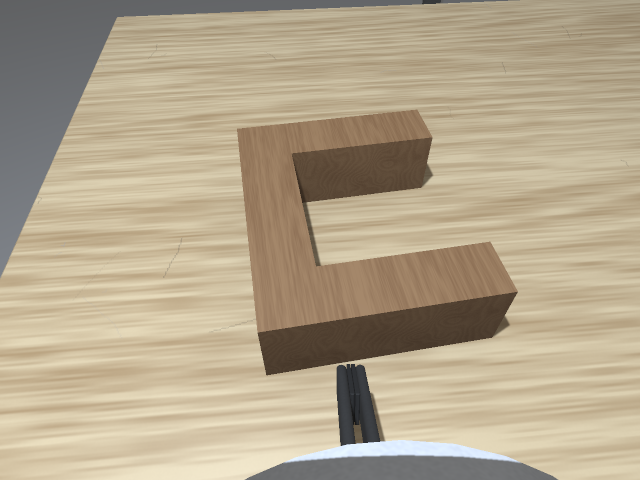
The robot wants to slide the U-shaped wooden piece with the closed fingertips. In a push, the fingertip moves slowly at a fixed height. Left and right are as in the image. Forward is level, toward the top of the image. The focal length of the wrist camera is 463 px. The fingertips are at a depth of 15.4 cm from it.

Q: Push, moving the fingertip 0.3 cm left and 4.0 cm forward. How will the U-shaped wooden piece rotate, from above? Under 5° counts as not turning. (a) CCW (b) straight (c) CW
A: b

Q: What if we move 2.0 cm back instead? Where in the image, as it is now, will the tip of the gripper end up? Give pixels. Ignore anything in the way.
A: (353, 440)
